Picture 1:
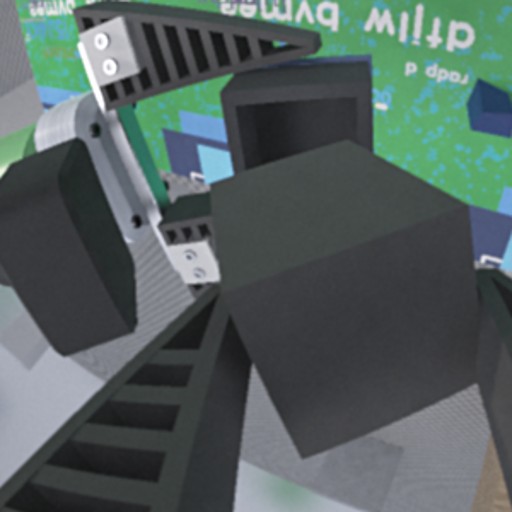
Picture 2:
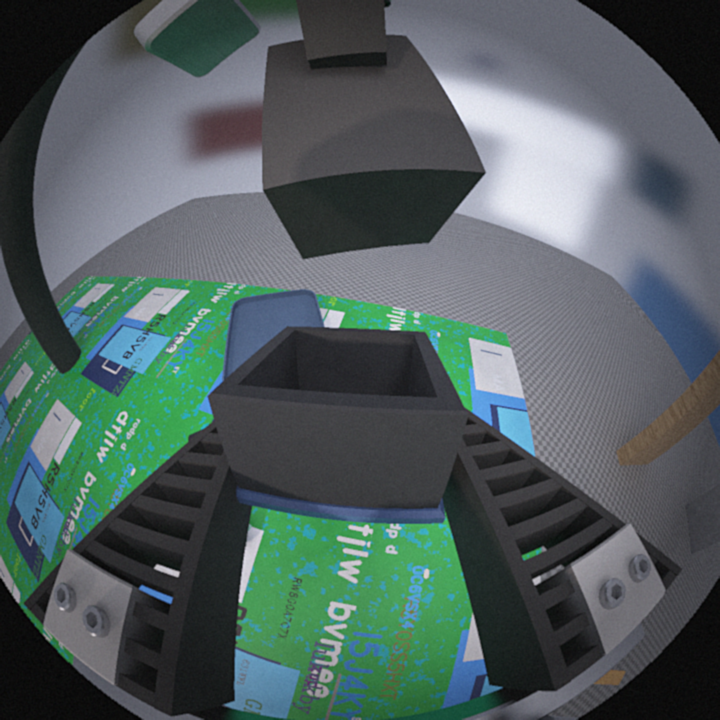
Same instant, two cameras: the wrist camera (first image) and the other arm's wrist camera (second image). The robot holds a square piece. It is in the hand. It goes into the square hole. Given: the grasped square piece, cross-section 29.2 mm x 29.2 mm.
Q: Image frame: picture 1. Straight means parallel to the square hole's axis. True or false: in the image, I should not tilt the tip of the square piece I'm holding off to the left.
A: True
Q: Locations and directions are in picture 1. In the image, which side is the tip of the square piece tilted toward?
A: Left
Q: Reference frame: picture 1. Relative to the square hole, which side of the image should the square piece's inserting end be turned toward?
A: Right
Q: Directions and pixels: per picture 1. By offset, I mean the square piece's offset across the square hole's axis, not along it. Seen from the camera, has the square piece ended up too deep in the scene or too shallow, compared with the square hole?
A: Too deep
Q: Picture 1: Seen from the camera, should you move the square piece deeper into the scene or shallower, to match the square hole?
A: Shallower
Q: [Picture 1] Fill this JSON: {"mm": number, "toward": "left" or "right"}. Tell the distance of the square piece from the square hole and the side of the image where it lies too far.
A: {"mm": 1.6, "toward": "right"}
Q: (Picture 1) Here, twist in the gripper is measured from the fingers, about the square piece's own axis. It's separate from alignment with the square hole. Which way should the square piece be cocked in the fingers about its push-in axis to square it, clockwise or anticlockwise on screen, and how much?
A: clockwise, 10°
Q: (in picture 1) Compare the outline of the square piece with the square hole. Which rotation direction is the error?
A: Counterclockwise
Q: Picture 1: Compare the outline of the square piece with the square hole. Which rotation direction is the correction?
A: Clockwise
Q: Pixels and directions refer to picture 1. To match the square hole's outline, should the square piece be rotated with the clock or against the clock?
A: with
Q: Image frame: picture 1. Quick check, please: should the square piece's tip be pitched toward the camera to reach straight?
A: Yes
